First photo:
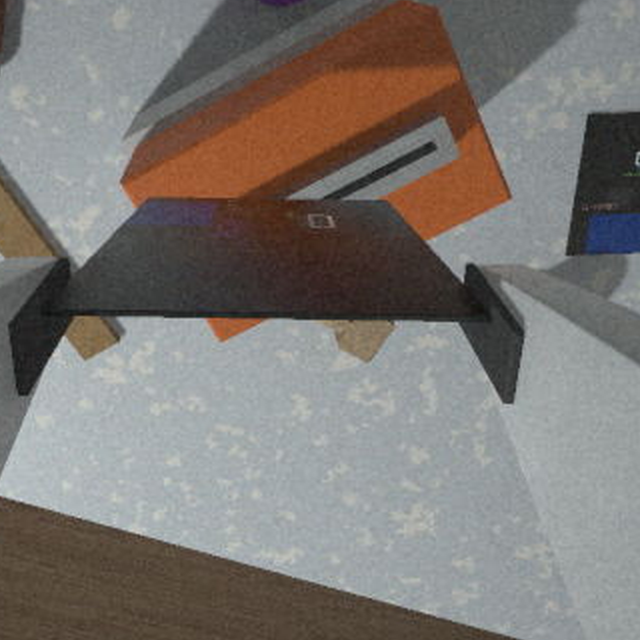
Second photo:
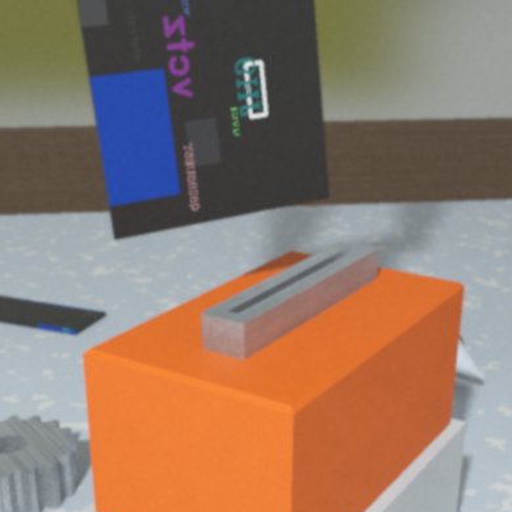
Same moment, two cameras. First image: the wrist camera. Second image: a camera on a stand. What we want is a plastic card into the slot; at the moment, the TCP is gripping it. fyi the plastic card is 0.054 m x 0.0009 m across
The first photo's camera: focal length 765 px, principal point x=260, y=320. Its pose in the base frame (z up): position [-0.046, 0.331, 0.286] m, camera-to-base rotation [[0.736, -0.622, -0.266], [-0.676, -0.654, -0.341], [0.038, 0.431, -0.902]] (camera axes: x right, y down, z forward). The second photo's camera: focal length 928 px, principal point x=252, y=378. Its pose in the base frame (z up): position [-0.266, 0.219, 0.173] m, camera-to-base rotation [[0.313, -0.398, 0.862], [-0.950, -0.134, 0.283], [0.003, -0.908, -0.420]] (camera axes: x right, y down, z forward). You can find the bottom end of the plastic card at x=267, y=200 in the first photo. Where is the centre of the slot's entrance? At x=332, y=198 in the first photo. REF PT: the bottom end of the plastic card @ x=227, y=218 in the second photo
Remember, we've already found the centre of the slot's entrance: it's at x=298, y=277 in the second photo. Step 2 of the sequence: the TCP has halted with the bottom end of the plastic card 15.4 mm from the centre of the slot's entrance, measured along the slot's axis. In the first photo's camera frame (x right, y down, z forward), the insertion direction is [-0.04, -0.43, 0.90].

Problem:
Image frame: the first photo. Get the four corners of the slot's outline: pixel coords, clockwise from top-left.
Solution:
x=230, y=245, x=433, y=139, x=438, y=149, x=235, y=253

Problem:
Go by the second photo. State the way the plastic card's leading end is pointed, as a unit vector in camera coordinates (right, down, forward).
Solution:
[0.11, 0.94, 0.33]

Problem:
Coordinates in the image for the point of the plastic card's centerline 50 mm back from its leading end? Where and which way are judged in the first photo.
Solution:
x=267, y=249

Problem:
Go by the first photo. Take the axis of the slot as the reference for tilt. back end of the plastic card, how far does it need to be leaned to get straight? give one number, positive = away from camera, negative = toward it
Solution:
+8°

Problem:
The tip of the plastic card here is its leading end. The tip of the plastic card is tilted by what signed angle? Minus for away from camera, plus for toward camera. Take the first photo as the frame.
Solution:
-8°

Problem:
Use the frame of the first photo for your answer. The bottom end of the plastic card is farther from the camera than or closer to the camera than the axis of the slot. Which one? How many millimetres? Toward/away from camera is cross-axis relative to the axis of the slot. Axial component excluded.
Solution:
closer, 9.1 mm

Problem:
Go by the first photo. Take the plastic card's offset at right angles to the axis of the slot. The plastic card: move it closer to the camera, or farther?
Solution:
Farther

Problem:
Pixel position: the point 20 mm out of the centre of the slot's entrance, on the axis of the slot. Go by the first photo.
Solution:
x=343, y=224

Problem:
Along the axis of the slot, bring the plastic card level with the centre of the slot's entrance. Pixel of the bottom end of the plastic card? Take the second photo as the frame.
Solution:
x=227, y=283

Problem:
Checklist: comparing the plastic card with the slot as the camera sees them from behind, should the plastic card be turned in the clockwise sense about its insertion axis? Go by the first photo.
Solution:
No

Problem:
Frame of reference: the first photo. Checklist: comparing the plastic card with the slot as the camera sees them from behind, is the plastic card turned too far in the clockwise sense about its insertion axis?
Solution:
Yes

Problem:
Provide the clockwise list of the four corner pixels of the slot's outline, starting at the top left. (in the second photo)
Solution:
x=227, y=311, x=348, y=247, x=357, y=249, x=238, y=313

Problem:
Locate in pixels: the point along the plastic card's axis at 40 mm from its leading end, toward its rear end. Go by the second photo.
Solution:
x=205, y=28

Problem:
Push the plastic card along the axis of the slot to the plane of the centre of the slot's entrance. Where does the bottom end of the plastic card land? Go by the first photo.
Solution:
x=264, y=182

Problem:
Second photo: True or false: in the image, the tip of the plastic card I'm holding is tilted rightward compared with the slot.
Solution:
True
